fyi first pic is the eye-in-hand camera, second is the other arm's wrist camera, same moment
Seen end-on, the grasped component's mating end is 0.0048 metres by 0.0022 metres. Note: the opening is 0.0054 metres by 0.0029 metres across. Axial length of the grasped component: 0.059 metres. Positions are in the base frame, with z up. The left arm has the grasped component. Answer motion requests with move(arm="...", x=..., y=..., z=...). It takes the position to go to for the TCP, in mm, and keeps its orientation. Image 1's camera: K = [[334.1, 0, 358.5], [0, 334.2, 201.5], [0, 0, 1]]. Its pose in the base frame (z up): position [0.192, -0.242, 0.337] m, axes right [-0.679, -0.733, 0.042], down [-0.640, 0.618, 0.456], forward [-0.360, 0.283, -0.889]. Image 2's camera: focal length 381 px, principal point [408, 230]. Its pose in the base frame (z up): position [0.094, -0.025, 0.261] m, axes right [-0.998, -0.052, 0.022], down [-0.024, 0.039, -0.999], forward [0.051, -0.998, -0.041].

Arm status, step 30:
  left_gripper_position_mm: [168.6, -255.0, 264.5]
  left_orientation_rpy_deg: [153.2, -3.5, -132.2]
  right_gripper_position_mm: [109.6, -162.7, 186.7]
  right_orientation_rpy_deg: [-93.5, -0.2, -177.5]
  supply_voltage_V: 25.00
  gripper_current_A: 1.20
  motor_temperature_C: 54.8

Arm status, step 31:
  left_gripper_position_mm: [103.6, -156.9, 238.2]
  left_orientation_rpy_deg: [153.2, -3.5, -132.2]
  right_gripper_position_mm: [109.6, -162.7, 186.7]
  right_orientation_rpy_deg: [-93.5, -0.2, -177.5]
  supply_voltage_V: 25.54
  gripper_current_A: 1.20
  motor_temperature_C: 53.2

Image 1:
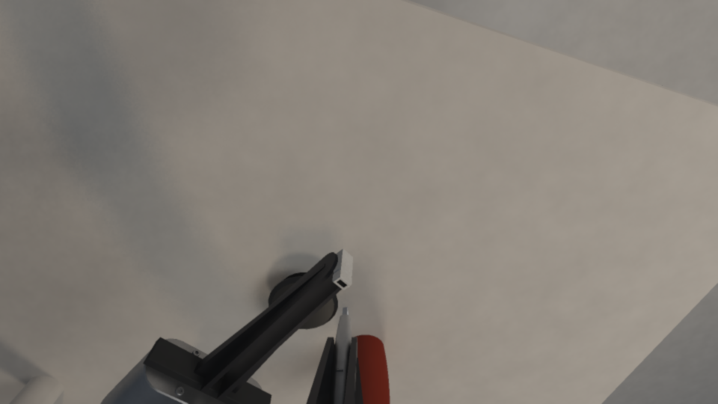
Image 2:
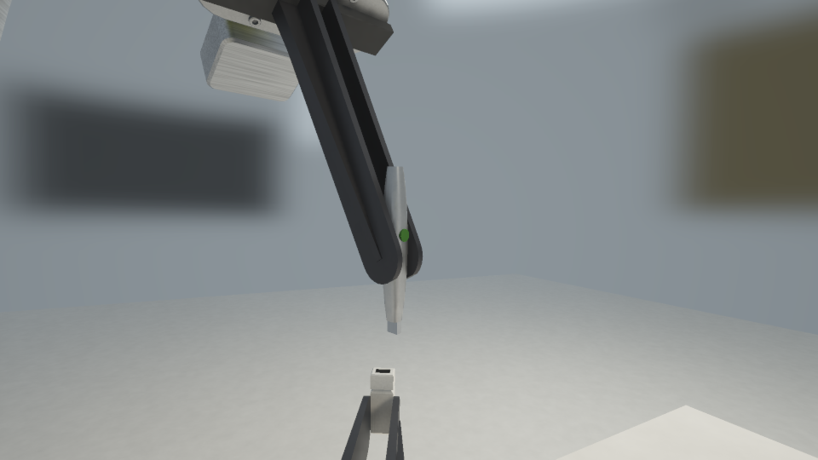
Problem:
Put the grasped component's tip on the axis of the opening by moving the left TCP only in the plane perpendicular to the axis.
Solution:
move(arm="left", x=107.6, y=-157.0, z=238.2)
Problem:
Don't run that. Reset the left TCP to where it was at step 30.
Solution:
move(arm="left", x=168.6, y=-255.0, z=264.5)
